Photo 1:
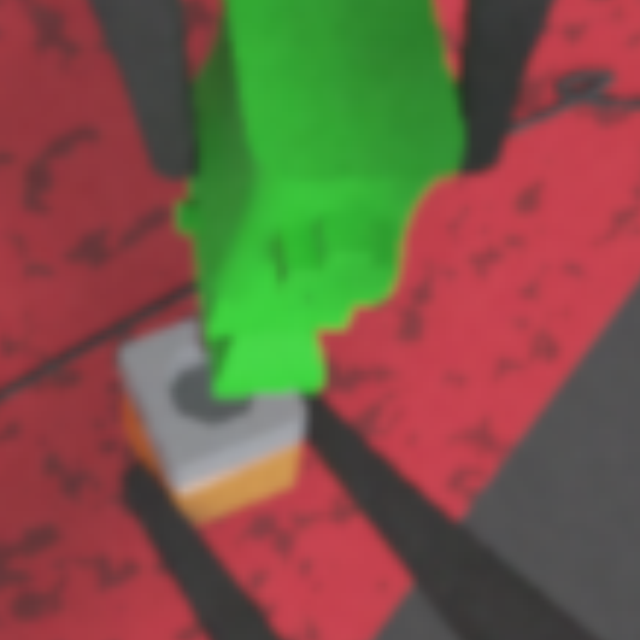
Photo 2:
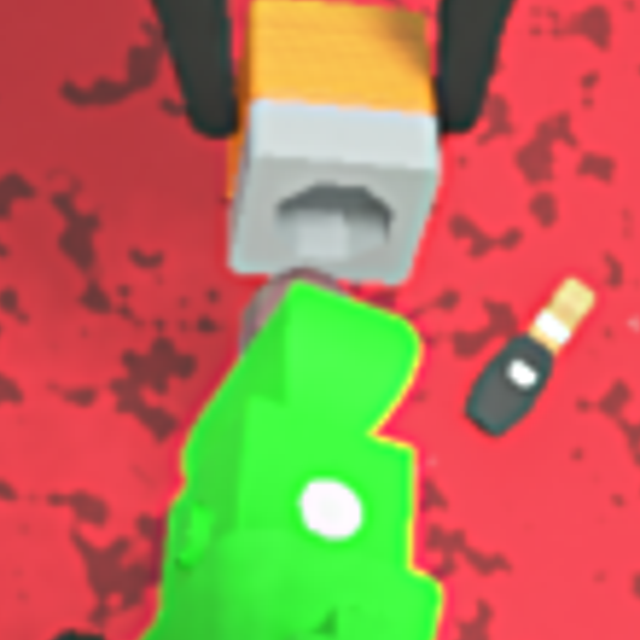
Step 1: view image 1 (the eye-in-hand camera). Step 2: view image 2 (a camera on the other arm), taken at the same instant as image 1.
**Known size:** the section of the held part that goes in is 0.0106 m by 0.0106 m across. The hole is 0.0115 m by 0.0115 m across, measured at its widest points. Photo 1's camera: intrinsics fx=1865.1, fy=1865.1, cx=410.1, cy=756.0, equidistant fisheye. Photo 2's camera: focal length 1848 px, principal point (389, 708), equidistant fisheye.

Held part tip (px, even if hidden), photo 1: (235, 344)
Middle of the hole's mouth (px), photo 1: (212, 382)
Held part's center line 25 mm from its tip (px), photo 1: (268, 248)
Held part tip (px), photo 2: (305, 287)
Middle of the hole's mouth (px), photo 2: (332, 222)
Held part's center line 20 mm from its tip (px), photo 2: (291, 452)
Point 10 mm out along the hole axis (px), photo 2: (335, 302)
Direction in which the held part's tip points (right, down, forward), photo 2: [0.04, -0.87, 0.48]
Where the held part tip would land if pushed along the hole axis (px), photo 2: (303, 220)
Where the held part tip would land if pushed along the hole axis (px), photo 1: (233, 373)

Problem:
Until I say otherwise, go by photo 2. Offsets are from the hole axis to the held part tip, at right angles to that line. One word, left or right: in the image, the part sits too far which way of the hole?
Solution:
left

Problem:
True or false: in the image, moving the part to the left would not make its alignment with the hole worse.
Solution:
False

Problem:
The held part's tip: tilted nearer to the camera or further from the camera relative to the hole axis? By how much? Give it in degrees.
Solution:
5 degrees further

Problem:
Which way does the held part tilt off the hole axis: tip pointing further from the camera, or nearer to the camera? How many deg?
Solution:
5 degrees further

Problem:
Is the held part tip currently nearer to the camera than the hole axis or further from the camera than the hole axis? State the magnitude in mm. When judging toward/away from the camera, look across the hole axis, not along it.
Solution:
0.5 mm nearer
